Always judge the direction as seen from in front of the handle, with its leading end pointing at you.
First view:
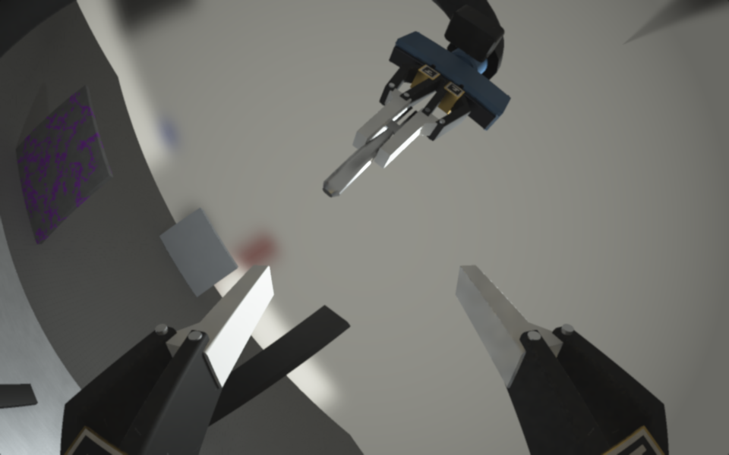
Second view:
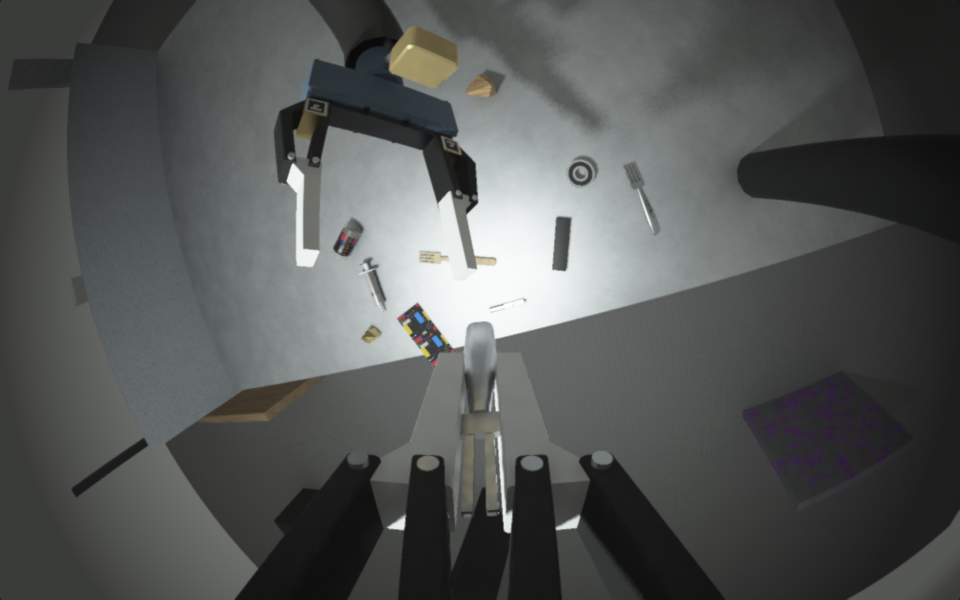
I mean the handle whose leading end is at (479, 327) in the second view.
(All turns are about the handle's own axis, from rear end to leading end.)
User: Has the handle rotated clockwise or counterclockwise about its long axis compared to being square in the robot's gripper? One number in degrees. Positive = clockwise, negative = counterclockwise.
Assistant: +6
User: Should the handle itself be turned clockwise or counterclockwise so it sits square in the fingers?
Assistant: counterclockwise
